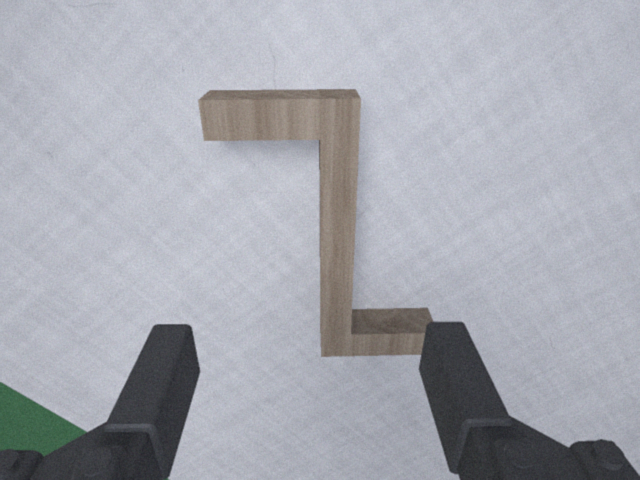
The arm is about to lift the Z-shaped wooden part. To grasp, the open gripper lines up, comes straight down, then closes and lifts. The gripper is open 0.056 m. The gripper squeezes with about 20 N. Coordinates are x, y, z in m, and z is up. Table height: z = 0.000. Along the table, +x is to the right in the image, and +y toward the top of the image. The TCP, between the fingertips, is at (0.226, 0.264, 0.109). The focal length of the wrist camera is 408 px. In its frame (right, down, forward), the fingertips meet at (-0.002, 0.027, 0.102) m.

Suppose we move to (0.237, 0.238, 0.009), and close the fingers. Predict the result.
It's held firmly, and lifts cleanly.

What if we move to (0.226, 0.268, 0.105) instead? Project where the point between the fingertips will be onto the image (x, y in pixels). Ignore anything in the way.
(309, 324)

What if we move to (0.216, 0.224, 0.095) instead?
(280, 409)

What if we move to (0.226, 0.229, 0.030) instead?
(310, 279)

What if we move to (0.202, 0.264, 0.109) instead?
(213, 349)

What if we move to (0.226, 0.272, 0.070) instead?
(309, 240)

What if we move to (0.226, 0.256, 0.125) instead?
(310, 428)

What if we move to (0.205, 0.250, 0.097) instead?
(238, 355)

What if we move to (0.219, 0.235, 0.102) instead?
(289, 402)
